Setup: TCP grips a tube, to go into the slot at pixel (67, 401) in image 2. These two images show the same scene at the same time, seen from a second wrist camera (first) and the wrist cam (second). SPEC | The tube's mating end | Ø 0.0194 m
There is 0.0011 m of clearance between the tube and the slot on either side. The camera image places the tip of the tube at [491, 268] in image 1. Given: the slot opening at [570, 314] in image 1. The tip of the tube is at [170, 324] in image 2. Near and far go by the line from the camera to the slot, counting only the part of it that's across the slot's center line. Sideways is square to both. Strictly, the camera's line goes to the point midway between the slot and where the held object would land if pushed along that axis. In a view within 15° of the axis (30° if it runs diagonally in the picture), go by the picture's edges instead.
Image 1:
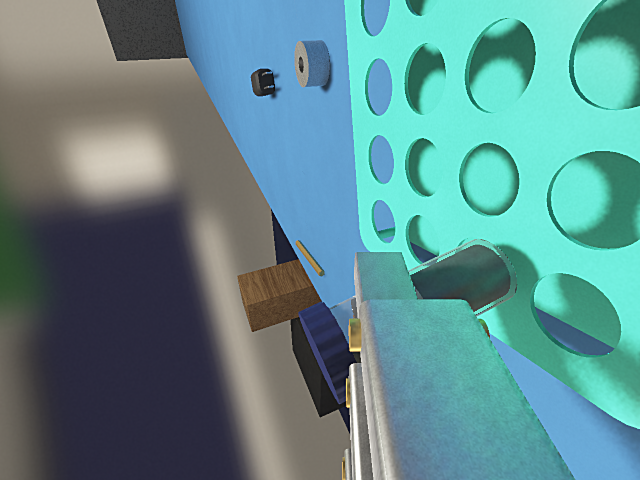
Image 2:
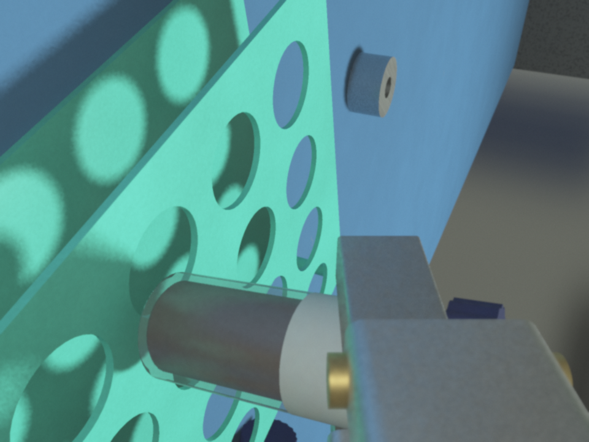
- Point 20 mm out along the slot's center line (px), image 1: [512, 341]
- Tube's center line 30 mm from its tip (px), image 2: [321, 355]
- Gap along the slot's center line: 5 mm
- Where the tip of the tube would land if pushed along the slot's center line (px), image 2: [149, 316]
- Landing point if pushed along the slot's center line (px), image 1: [503, 263]

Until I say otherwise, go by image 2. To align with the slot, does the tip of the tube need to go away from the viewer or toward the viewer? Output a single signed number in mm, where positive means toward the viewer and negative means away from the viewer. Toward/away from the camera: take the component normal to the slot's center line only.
12

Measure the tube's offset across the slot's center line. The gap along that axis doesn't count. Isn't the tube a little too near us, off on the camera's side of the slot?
No

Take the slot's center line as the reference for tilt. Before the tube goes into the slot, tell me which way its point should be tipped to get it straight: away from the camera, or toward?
Toward

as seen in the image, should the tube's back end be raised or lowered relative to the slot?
it should be lowered.

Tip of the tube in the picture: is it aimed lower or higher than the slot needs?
lower
